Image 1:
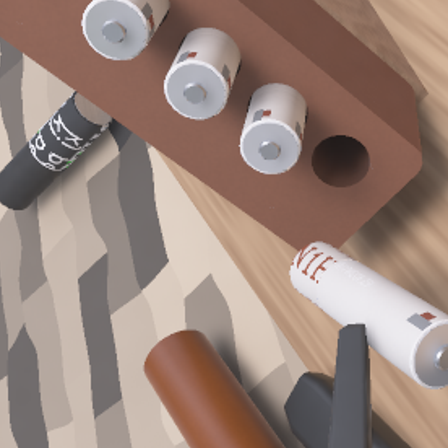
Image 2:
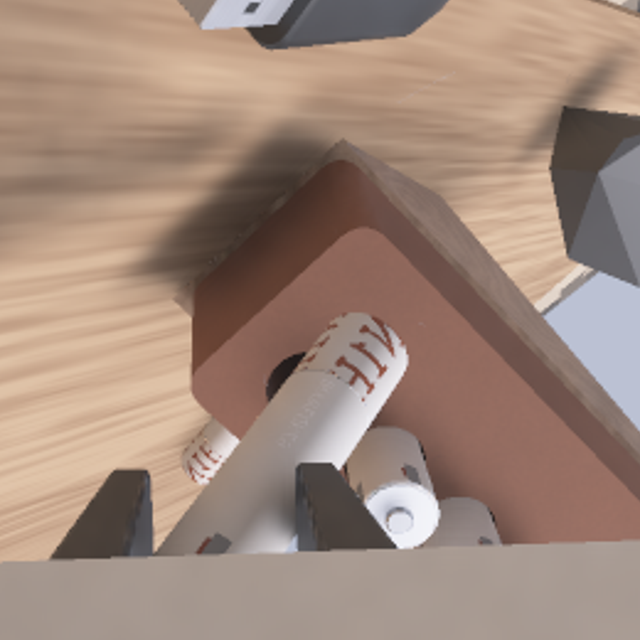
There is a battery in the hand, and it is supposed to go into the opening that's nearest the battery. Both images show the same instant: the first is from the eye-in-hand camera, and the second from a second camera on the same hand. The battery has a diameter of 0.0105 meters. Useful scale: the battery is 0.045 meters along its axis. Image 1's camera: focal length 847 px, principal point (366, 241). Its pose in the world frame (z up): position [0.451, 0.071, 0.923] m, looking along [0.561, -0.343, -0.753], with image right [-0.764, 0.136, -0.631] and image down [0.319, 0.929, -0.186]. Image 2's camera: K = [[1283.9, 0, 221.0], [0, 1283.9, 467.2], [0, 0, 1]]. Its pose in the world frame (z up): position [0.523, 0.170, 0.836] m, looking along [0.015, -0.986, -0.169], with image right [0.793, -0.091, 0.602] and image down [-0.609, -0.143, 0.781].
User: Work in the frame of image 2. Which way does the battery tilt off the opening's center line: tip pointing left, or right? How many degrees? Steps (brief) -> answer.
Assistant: Tip at (366, 348)
30 mm back along its center line: (252, 508)
If it were straight, that would be at (400, 470)
The difference has a component of 154.5 px left
At about 10.0 px/mm, that's 154.5 / 10.0 = 15.4 mm
Its rear end leans asin(15.4 / 30) = 31° that way, so its tip points right
Answer: Right, 31°

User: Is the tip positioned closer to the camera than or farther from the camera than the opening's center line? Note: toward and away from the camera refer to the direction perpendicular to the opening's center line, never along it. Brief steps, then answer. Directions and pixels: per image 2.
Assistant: Image 2: tip at (366, 348), opening at (308, 390)
Image 1: tip at (315, 268), opening at (340, 161)
Let g be the gap along the axis, d the offset away from image 2's camera, and s the offset to the right in image 2
s ≈ 8.2 mm
In image 2 it looks -3.8 mm out along the axis: 0.43 g + 0.9 d - 0.05 s = -3.8
In image 1 it looks 19.9 mm out along the axis: 0.47 g - 0.83 d + 0.31 s = 19.9
Solving: g = 16.4 mm, d = -11.6 mm
Answer: Closer

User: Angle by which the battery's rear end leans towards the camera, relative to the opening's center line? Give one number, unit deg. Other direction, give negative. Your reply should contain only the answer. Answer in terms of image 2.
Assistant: -8
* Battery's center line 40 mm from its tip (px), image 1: (428, 345)
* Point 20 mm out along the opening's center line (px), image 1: (338, 216)
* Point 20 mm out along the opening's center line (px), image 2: (319, 461)
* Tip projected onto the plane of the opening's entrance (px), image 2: (352, 297)
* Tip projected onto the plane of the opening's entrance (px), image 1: (319, 221)
